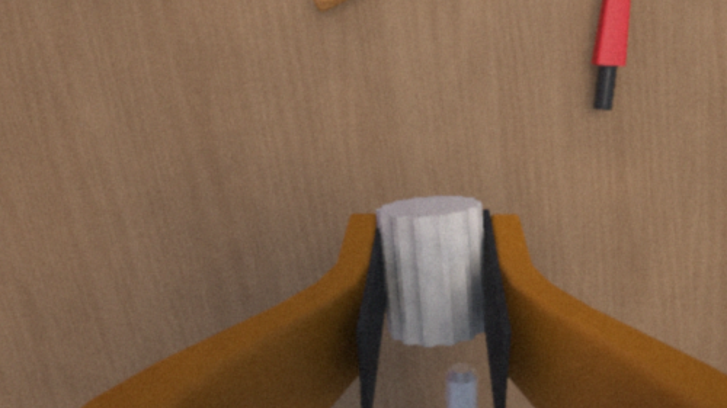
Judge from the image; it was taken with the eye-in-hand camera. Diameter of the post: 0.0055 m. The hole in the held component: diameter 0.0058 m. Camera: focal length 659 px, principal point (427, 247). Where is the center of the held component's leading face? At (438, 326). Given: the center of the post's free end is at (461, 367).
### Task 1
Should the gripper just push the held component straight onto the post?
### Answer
Not yet. Swing the held component's back end 3° to the right and 7° toward the viewer, pivoting on its leading end. Shift the held component 3.5 mm to the right. Then guide it straight on.
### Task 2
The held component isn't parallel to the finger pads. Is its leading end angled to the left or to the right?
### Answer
right
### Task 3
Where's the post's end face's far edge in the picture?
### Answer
(461, 362)
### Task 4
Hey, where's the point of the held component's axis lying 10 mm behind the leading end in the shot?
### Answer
(433, 265)
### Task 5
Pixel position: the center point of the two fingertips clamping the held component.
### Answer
(434, 248)
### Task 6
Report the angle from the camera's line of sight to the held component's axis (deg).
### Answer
68°
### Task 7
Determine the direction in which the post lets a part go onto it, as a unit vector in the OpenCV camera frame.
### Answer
[0.03, 0.93, 0.38]
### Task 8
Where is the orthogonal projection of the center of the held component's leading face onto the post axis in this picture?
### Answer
(460, 326)
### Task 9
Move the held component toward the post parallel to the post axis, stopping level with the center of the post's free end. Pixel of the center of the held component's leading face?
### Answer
(439, 368)
